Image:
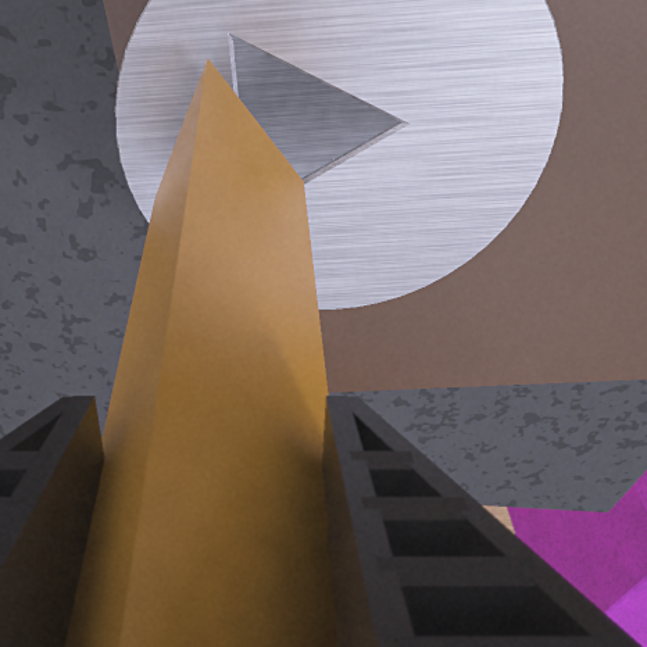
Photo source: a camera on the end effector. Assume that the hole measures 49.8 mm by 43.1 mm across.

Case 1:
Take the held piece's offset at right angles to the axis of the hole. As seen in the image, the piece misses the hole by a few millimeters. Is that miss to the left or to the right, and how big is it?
To the left, 19.0 mm

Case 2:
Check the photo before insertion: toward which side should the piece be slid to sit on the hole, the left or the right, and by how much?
The right, 19.0 mm

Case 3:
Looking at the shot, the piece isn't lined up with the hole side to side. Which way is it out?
Left

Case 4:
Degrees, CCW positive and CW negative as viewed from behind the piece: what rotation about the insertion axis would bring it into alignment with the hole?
28°
